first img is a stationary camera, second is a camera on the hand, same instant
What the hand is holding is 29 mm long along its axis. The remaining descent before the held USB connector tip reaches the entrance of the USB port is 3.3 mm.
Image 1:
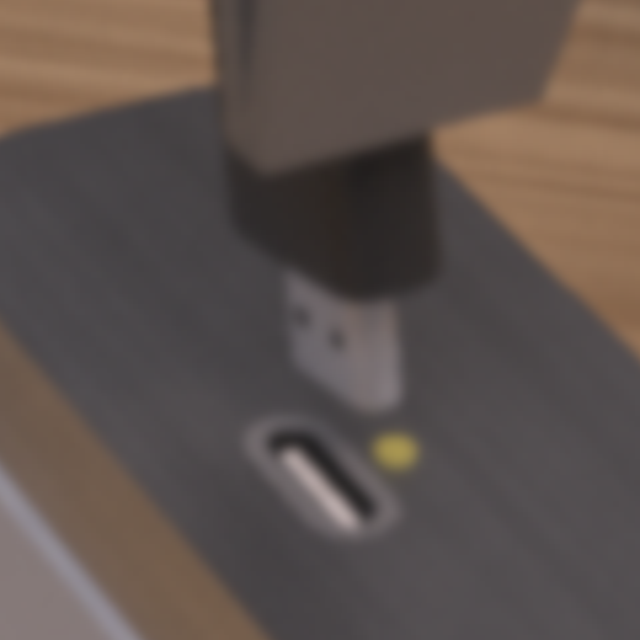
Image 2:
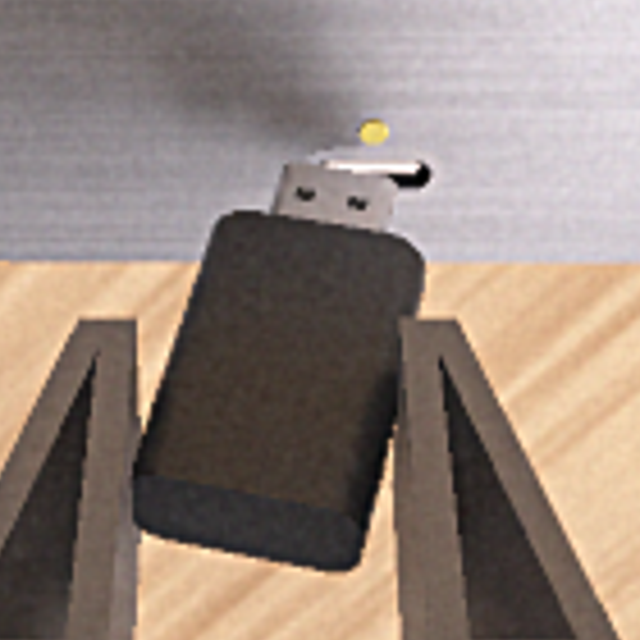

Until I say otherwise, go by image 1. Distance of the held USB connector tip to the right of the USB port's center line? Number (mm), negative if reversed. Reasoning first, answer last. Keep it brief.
Leading end at (347, 382), USB port at (321, 476)
Gap along the axis ≈ 3.3 mm
Pushed straight in, it lands at (343, 436)
Its miss has a component of 19.5 px to the right
Scale that way ≈ 20.04 px/mm
Offset = 19.5 / 20.04 = 1.0 mm
Answer: 1.0
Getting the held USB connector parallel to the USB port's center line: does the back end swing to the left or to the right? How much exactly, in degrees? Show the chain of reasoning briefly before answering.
Leading end at (347, 382)
10 mm back along its center line: (330, 197)
If it were straight, that would be at (359, 214)
The difference has a component of 29.5 px to the left
At about 20.39 px/mm, that's 29.5 / 20.39 = 1.4 mm
Its back end leans asin(1.4 / 10) = 8° that way, so its leading end points to the right
Answer: 8° right
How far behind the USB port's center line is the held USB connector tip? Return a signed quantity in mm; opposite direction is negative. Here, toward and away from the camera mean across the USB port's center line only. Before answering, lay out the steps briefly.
Image 1: leading end at (347, 382), USB port at (321, 476)
Image 2: leading end at (340, 178), USB port at (372, 174)
Let g be the gap along the axis, d the offset away from image 1's camera, and s the offset to the right in image 1
s ≈ 1.0 mm
In image 1 it looks 4.7 mm out along the axis: 0.81 g + 0.59 d = 4.7
In image 2 it looks 0.2 mm out along the axis: 0.67 g - 0.43 d - 0.6 s = 0.2
Solving: g = 3.4 mm, d = 3.4 mm
Answer: 3.4
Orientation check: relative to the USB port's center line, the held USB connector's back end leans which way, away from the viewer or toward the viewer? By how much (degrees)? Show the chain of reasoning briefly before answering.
If it were straight, the held USB connector would be seen about 55° from end-on
It's seen about 66° from end-on
Its back end leans 66 - 55 = 11° away from the viewer, so its leading end points toward the viewer
Answer: 11° away
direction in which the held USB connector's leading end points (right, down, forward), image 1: [0.07, 0.94, 0.33]
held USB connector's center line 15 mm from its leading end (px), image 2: (294, 341)
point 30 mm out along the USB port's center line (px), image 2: (394, 522)
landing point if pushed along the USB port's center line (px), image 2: (338, 147)
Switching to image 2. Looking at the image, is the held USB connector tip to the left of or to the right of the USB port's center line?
left
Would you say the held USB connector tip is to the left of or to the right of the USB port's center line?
left
